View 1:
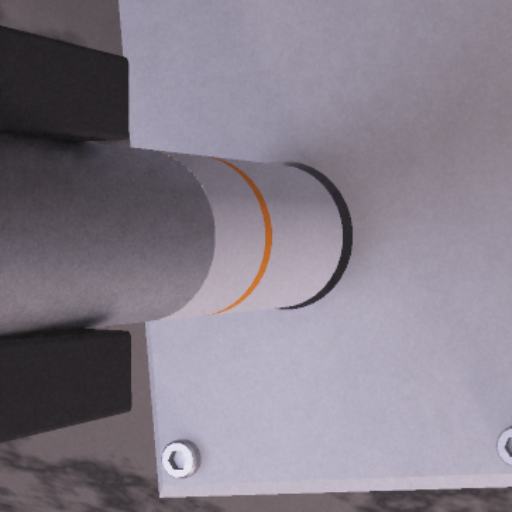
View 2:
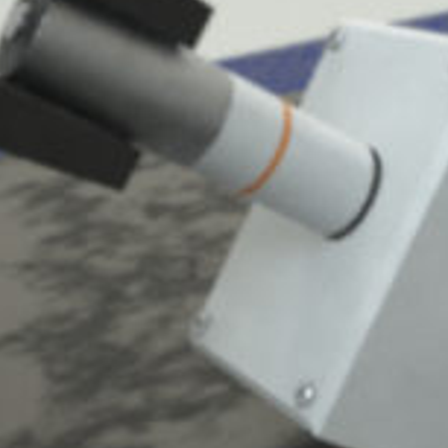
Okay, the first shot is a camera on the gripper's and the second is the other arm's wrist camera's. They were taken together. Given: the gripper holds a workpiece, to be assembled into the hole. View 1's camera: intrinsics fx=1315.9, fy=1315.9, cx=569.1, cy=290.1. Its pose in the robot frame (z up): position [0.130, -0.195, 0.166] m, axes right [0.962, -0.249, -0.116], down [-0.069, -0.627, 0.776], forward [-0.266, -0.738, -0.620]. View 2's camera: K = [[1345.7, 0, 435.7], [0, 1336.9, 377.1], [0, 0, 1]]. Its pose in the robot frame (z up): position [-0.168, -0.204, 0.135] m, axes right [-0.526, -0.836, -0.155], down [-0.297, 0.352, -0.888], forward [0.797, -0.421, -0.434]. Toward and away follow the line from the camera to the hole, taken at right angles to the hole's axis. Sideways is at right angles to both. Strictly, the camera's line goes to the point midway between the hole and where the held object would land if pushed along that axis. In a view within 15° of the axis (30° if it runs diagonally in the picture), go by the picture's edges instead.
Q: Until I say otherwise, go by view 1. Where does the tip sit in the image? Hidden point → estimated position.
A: [278, 236]
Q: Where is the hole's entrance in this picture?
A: [284, 235]
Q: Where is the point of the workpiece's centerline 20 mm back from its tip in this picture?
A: [194, 235]
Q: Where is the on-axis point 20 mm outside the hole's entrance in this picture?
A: [202, 235]
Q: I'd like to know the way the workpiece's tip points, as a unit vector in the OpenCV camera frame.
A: [0.26, -0.04, 0.96]
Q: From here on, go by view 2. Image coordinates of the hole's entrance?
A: [348, 193]
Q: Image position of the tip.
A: [343, 190]
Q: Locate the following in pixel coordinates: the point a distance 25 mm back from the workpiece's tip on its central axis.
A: [231, 133]
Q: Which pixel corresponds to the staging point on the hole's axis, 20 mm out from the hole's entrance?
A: [261, 148]
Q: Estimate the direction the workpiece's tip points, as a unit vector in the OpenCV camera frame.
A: [0.73, 0.32, 0.60]
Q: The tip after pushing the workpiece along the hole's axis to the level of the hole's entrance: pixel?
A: [348, 193]
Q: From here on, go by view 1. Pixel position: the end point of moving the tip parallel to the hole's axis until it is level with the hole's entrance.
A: [283, 236]
